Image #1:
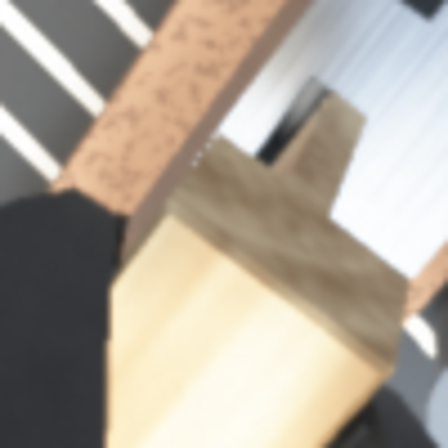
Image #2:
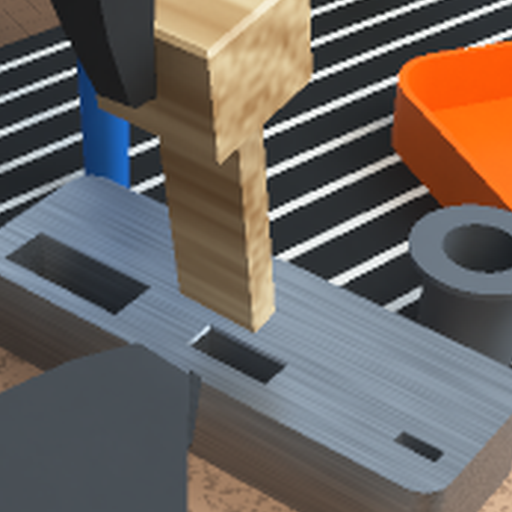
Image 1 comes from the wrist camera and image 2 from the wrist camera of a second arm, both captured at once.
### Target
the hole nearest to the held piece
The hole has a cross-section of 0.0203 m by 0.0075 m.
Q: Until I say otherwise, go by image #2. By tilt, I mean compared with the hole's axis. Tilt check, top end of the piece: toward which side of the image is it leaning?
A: Left

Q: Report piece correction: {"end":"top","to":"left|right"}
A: {"end":"top","to":"right"}

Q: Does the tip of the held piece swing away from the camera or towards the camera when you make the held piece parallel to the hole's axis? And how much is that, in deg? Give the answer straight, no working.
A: towards, 10 degrees

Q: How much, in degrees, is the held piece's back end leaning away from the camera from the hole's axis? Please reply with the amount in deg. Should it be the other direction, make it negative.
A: -10

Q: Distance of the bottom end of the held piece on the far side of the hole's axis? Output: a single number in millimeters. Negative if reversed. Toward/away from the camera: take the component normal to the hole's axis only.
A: 3
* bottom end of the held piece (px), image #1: (313, 149)
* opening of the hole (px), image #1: (294, 138)
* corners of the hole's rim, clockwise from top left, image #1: (312, 80), (347, 104), (278, 193), (243, 170)
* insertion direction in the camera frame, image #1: [0.03, -0.45, 0.89]
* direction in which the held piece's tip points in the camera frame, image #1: [0.20, -0.37, 0.91]
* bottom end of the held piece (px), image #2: (227, 302)
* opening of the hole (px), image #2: (237, 353)
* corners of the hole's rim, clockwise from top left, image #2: (189, 343), (210, 326), (285, 364), (264, 382)
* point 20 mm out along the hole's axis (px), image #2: (239, 282)
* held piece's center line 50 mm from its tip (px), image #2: (209, 131)
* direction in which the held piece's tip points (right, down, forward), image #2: [0.03, 0.59, 0.81]
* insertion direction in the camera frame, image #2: [-0.05, 0.72, 0.70]
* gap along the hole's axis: 12 mm
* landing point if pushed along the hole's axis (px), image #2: (226, 345)
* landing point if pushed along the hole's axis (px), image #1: (311, 124)
